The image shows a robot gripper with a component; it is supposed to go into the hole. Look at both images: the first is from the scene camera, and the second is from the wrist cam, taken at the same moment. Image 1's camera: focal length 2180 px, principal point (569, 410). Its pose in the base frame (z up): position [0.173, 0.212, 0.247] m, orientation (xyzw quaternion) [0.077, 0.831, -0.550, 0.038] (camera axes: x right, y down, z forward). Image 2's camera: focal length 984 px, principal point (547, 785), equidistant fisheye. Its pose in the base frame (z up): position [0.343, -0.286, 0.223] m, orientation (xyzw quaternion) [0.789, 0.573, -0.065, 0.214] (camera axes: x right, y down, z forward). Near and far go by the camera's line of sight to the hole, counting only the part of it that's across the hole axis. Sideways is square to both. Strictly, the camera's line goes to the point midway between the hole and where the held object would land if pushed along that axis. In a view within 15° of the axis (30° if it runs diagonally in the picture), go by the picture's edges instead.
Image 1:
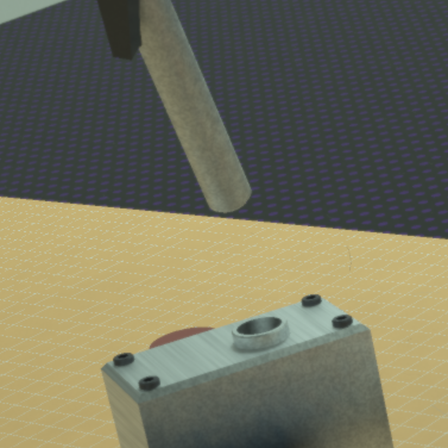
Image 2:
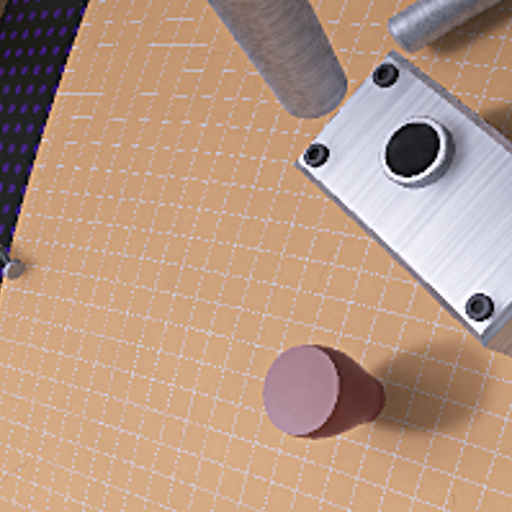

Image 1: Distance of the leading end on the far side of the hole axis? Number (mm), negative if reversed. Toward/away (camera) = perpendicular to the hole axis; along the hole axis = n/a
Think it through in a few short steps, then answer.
Image 1: leading end at (231, 200), hole at (259, 325)
Image 2: leading end at (314, 91), hole at (412, 149)
Let g be the gap along the axis, d the offset away from image 1's camera, and s the offset to the right in image 1
s ≈ -0.1 mm
In image 1 it looks 33.6 mm out along the axis: 0.94 g + 0.33 d = 33.6
In image 2 it looks 0.1 mm across the axis (down is positive): 0.92 d - 0.4 s = 0.1
Solving: g = 35.7 mm, d = 0.1 mm
=> 0.1

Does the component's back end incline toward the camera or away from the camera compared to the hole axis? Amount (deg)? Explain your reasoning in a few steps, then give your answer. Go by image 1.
If it were straight, the component would be seen about 74° from end-on
It's seen about 56° from end-on
Its back end leans 74 - 56 = 18° toward the camera, so its leading end points away from the camera
=> 18 degrees toward

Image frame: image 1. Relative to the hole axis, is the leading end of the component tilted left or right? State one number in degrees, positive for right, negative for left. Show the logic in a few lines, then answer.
Leading end at (231, 200)
50 mm back along its center line: (163, 45)
If it were straight, that would be at (190, 15)
The difference has a component of 32.2 px left
At about 4.01 px/mm, that's 32.2 / 4.01 = 8.0 mm
Its back end leans asin(8.0 / 50) = 9° that way, so its leading end points right
=> 9
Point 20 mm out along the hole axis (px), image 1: (244, 256)
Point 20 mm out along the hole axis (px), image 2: (361, 118)
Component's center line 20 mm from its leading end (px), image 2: (286, 44)
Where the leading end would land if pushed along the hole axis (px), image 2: (412, 149)
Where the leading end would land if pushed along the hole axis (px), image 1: (259, 325)
